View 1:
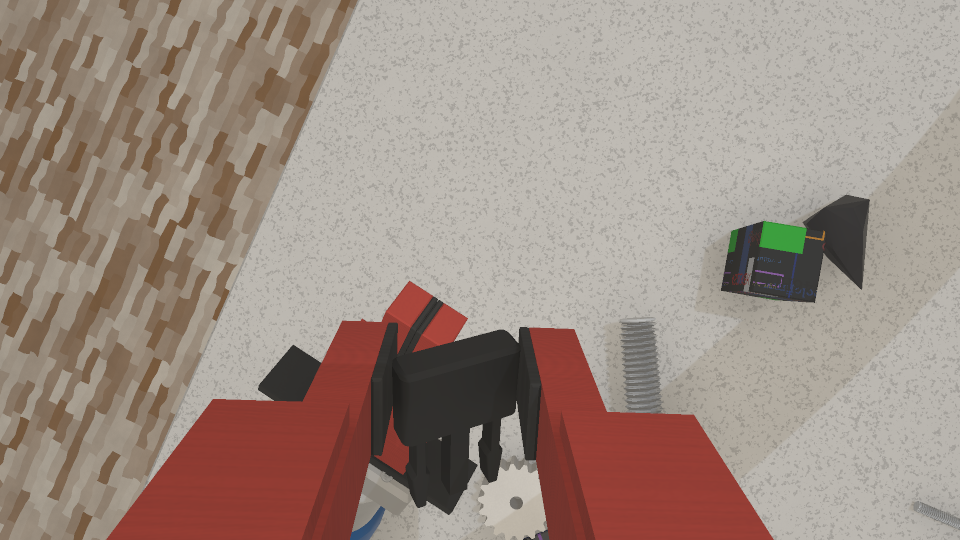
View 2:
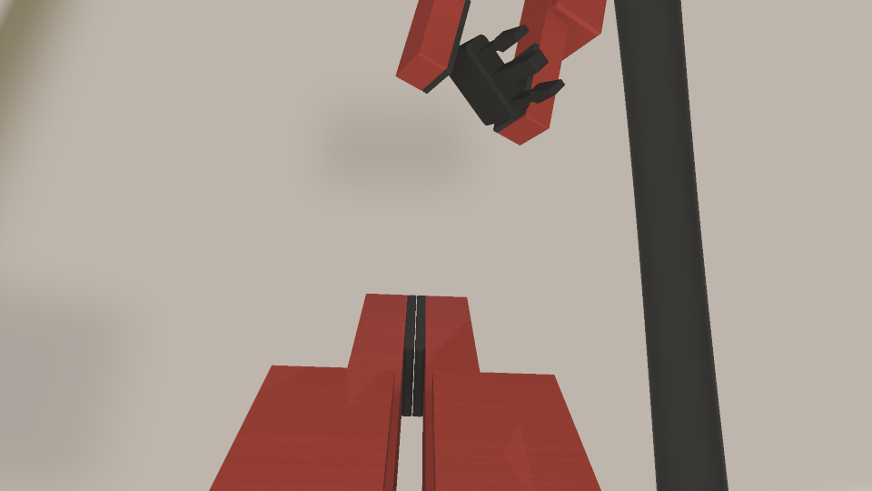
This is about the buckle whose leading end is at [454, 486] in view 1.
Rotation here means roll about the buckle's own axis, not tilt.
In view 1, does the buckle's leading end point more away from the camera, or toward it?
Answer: away
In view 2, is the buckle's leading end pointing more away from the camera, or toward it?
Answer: toward
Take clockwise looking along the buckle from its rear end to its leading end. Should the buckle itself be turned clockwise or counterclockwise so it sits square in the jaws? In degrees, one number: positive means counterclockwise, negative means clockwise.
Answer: -26
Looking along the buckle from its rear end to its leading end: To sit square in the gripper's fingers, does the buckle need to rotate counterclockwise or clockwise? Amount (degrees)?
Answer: clockwise, 26 deg
